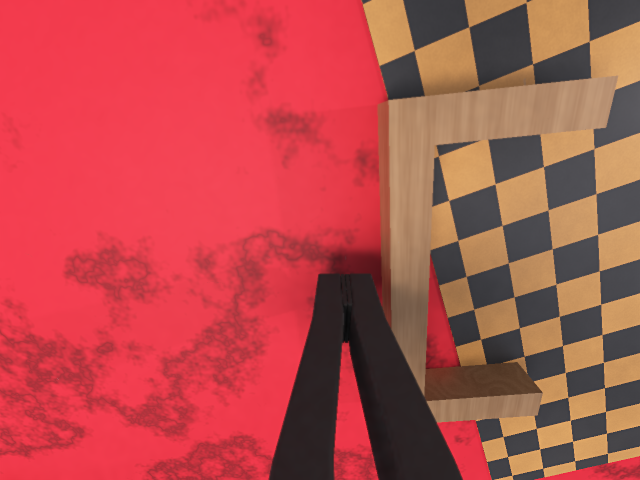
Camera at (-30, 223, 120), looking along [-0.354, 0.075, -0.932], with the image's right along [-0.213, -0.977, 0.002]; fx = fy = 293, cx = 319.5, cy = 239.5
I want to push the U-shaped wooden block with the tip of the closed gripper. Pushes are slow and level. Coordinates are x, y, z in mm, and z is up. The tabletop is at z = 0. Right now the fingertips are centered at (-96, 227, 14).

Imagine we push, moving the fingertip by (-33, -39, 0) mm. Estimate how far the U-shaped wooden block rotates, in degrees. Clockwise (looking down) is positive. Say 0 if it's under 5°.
-18

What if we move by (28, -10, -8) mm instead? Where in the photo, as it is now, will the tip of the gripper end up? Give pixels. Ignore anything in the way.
(353, 220)
